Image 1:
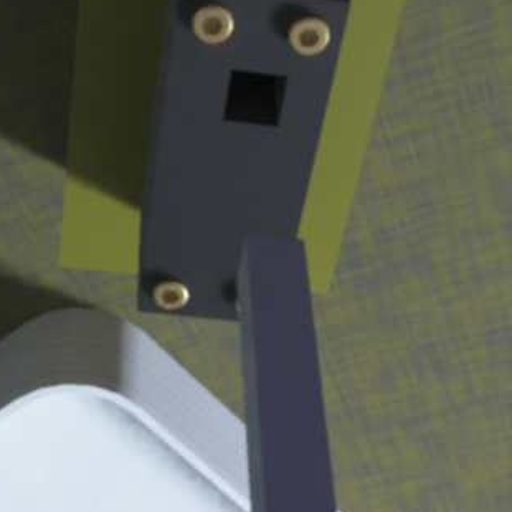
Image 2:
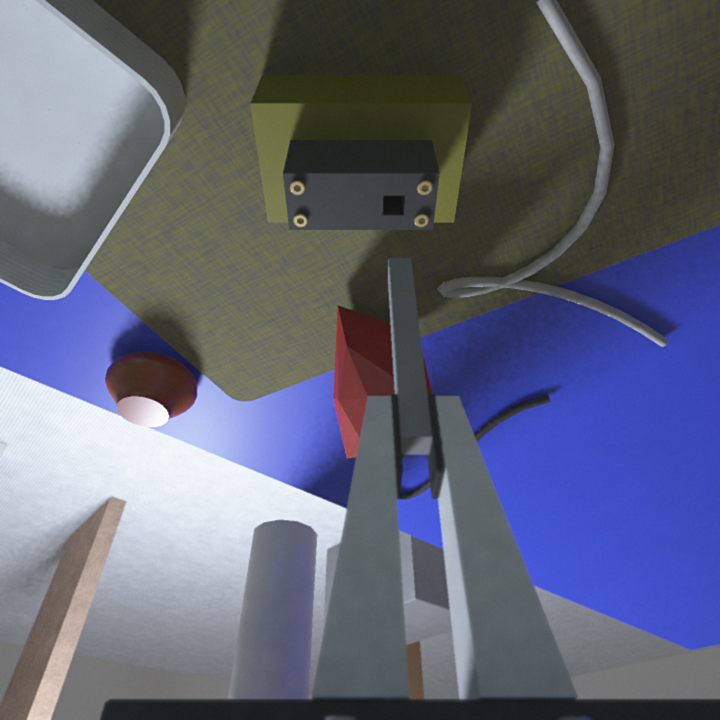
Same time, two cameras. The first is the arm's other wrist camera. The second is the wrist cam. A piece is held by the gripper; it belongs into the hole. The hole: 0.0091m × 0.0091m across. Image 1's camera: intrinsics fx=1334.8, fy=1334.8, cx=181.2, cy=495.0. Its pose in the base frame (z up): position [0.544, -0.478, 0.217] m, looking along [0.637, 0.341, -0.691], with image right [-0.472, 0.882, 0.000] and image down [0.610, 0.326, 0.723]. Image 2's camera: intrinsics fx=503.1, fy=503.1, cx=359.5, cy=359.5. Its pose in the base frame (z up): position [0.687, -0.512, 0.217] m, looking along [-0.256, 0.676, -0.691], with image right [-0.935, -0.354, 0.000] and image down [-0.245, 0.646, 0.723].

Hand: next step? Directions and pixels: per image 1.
It's lined up and straight, so slide it straight in.
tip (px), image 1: (270, 260)
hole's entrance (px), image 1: (255, 98)
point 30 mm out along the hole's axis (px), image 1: (263, 206)
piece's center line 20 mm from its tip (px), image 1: (278, 355)
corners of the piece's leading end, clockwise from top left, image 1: (246, 233), (304, 239), (293, 286), (236, 280)
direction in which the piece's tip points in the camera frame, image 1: [-0.01, -0.72, 0.69]
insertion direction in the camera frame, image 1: [0.00, -0.72, 0.69]
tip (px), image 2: (399, 267)
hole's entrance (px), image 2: (393, 205)
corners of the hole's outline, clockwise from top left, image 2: (383, 195), (405, 195), (403, 215), (382, 215)
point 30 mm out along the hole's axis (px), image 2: (397, 246)
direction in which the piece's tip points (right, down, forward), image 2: [0.00, -0.73, 0.69]
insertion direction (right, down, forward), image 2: [0.00, -0.72, 0.69]
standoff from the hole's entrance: 42.7 mm
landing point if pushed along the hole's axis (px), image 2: (393, 206)
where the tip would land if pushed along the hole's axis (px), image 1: (257, 99)
